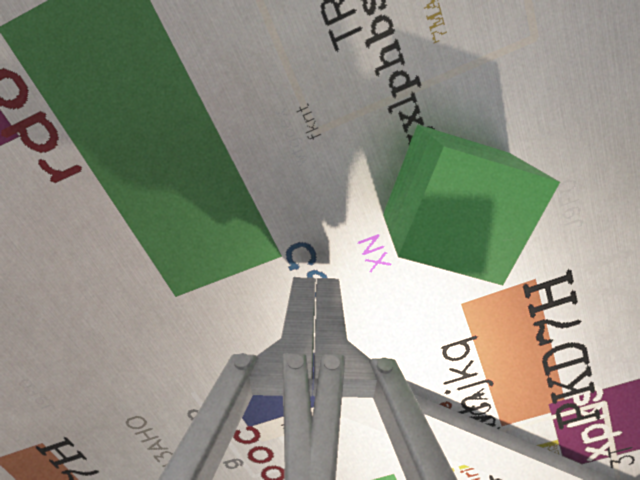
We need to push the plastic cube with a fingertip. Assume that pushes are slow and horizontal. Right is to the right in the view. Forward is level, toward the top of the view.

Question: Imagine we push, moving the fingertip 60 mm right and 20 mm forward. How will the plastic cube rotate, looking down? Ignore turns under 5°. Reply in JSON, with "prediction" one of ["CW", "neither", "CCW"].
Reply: {"prediction": "CCW"}
